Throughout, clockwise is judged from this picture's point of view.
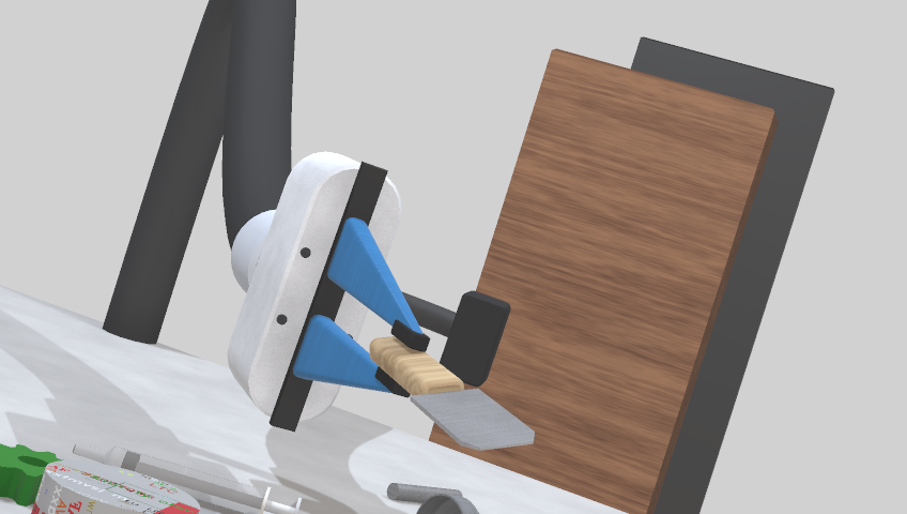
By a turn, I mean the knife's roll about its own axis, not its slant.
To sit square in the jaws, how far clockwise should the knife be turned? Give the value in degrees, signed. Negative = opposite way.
+21.4
